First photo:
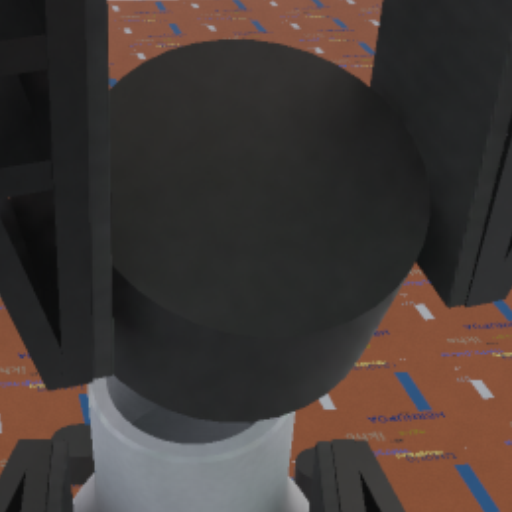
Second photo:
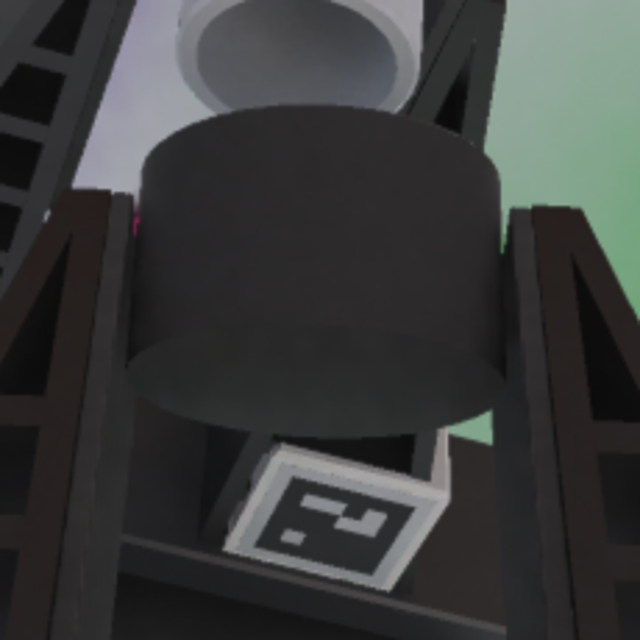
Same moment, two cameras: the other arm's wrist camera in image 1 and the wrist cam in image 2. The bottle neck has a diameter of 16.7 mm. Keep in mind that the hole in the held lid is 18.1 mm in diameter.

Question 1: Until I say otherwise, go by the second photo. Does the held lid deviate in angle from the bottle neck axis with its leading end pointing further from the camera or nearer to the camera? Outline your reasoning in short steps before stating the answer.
If it were straight, the held lid would be seen about 52° from end-on
It's seen about 67° from end-on
Its back end leans 67 - 52 = 15° further from the camera, so its leading end points nearer to the camera
Final answer: nearer

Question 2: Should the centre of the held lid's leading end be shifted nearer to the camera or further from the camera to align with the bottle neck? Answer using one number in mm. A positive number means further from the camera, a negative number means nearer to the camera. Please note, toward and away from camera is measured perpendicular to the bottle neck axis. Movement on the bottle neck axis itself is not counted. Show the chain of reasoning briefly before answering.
The second photo: leading end at [319, 179], bottle neck at [295, 64]
The first photo: leading end at [222, 281], bottle neck at [192, 373]
Let g be the gap along the axis, d the offset away from the second photo's camera, and s the offset to the right in the second photo
s ≈ 2.3 mm
In the second photo it looks 7.1 mm out along the axis: 0.75 g + 0.67 d - 0.01 s = 7.1
In the first photo it looks 6.8 mm out along the axis: 0.62 g - 0.75 d + 0.21 s = 6.8
Solving: g = 9.8 mm, d = -0.3 mm
Final answer: 0.3

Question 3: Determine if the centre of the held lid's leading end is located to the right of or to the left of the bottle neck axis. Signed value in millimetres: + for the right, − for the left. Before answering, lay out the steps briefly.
Leading end at [319, 179], bottle neck at [295, 64]
Gap along the axis ≈ 9.8 mm
Pushed straight on, it lands at [330, 65]
Its miss has a component of 34.2 px to the right
Scale that way ≈ 14.78 px/mm
Offset = 34.2 / 14.78 = 2.3 mm
Final answer: 2.3
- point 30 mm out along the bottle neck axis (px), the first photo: [194, 66]
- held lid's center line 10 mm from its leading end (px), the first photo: [245, 207]
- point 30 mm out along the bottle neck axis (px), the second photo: [252, 460]
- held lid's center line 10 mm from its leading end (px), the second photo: [315, 330]
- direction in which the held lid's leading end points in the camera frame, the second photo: [0.06, -0.87, 0.48]
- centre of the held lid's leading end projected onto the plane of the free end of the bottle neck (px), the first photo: [219, 364]
